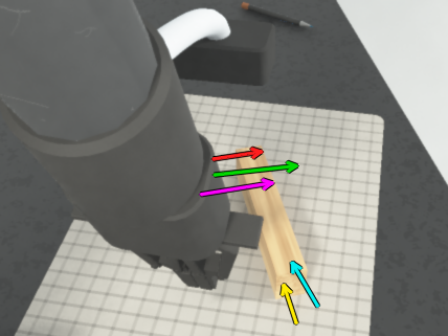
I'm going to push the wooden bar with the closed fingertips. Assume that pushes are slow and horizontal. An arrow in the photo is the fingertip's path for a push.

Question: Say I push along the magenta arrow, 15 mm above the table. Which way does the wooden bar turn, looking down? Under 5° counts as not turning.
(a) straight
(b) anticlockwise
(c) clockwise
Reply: c
